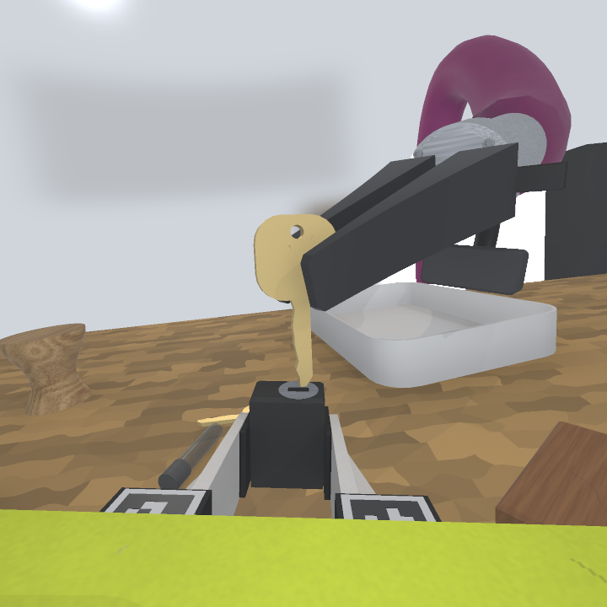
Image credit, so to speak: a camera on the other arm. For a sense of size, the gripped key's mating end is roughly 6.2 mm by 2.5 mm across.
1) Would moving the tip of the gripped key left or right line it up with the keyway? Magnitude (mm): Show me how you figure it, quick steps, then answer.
Leading end at (302, 385), keyway at (298, 389)
Gap along the axis ≈ 0.5 mm
Pushed straight in, it lands at (302, 386)
Its miss has a component of 3.9 px right
Scale that way ≈ 3.25 px/mm
Offset = 3.9 / 3.25 = 1.2 mm
Final answer: Left, 1.2 mm
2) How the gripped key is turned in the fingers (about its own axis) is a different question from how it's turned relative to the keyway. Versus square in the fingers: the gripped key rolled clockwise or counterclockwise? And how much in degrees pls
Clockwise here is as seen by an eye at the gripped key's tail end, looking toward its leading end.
Clockwise, 31 degrees
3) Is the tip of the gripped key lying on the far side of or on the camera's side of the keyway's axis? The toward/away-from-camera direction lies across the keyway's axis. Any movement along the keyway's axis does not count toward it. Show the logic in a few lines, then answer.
Leading end at (302, 385), keyway at (298, 389)
Gap along the axis ≈ 0.5 mm
Pushed straight in, it lands at (302, 386)
Its miss has a component of 2.6 px away from the camera
Scale that way ≈ 1.47 px/mm
Offset = 2.6 / 1.47 = 1.8 mm
Final answer: Far side
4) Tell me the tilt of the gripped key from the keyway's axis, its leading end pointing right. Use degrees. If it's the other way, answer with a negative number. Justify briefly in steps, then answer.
Leading end at (302, 385)
50 mm back along its center line: (295, 220)
If it were straight, that would be at (304, 219)
The difference has a component of 9.2 px left
At about 3.48 px/mm, that's 9.2 / 3.48 = 2.6 mm
Its tail end leans asin(2.6 / 50) = 3° that way, so its leading end points right
Final answer: 3
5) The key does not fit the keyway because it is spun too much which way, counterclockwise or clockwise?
counterclockwise
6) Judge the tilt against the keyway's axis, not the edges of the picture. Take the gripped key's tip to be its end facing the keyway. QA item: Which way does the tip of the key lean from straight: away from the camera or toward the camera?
The tip leans 5° toward the camera.
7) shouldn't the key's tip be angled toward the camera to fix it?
no
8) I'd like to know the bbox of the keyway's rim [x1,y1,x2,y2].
[287, 387, 309, 391]
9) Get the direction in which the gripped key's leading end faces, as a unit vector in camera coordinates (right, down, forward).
[0.04, 0.99, 0.11]
